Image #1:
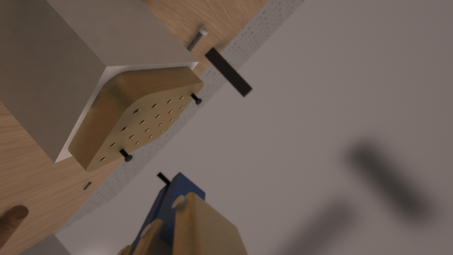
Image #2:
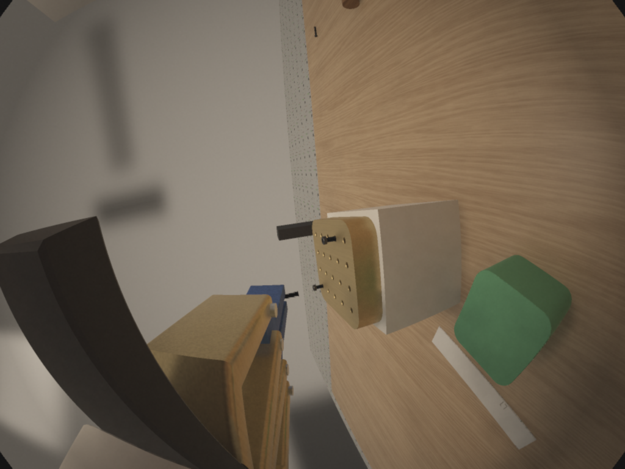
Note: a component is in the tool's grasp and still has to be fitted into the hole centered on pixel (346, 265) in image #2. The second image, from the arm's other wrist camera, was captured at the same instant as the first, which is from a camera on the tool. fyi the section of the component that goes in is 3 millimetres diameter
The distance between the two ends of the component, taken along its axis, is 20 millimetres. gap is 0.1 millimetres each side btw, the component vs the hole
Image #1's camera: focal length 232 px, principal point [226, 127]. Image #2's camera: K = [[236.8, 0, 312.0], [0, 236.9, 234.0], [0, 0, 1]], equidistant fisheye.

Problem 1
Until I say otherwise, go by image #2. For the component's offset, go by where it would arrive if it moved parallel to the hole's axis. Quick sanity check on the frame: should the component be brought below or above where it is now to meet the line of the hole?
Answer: Above

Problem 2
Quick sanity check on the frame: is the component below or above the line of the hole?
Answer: Below

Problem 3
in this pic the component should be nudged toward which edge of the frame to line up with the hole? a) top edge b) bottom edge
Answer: a

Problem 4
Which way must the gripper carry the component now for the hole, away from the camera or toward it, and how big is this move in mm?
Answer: Toward the camera, 3.4 mm.

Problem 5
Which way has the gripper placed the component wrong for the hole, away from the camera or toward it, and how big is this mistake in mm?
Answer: Away from the camera, 3.4 mm.

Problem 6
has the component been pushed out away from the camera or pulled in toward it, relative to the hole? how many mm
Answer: pushed out away from the camera, 3.4 mm
